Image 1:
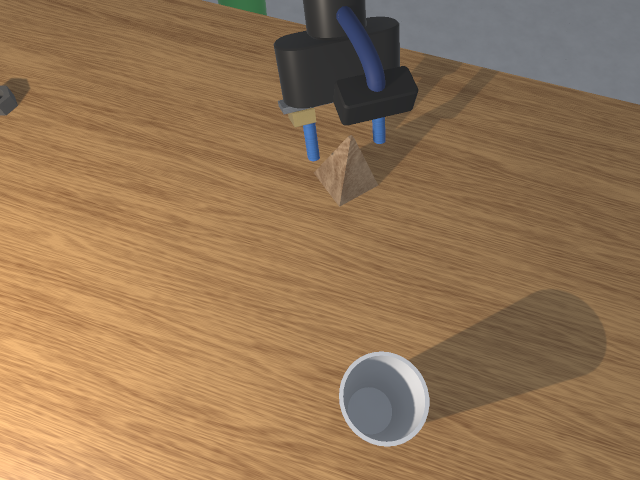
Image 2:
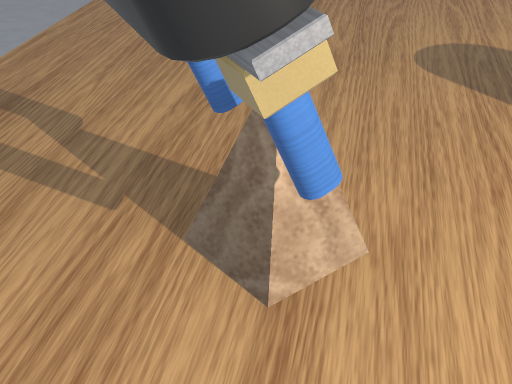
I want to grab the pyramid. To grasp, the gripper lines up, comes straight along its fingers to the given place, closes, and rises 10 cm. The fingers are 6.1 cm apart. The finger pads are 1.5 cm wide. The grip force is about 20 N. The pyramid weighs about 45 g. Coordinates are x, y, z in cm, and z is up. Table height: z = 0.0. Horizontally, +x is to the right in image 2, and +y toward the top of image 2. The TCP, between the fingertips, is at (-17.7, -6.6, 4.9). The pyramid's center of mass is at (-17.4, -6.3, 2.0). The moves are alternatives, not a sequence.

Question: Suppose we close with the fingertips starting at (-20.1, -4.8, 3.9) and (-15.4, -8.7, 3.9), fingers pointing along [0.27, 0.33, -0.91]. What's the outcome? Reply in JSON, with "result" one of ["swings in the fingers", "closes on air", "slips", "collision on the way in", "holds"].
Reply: {"result": "holds"}

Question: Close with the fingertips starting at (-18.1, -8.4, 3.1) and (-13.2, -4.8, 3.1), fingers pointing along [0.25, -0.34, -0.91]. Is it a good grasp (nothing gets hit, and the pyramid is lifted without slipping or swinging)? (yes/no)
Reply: yes

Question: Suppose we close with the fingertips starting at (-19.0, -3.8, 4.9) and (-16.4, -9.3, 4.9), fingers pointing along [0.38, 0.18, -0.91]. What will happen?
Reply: It's held firmly, and lifts cleanly.

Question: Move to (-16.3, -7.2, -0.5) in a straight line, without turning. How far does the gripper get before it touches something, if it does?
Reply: About 3.6 cm

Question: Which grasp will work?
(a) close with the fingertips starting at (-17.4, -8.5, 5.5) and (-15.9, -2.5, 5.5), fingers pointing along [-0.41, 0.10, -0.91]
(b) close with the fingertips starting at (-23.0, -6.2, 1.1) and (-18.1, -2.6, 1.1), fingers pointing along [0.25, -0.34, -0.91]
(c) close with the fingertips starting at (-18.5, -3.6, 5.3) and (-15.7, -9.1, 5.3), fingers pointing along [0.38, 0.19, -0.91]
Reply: (c)

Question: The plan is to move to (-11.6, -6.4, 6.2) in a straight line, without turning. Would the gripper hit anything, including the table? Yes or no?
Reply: No

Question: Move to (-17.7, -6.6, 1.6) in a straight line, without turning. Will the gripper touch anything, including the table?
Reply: No

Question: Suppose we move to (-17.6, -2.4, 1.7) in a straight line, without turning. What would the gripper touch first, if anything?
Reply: The pyramid
